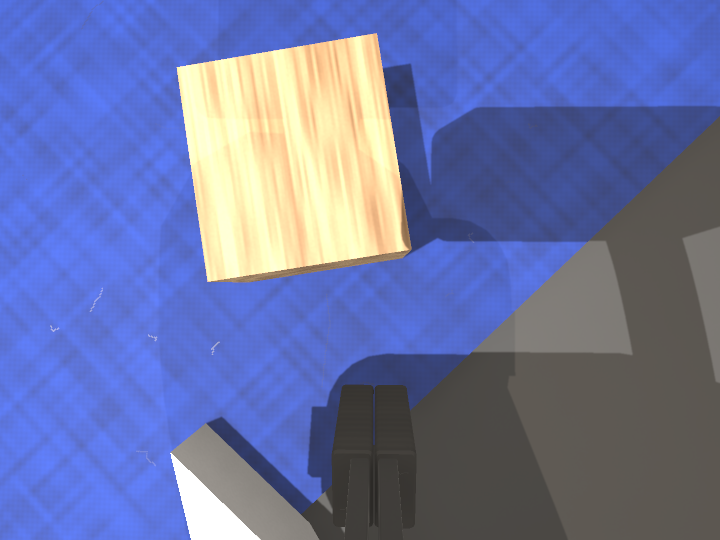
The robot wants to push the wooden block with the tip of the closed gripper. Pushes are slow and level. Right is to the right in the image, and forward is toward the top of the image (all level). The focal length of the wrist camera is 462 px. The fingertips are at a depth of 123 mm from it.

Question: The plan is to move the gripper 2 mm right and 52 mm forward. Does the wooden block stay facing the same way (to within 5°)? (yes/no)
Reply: no
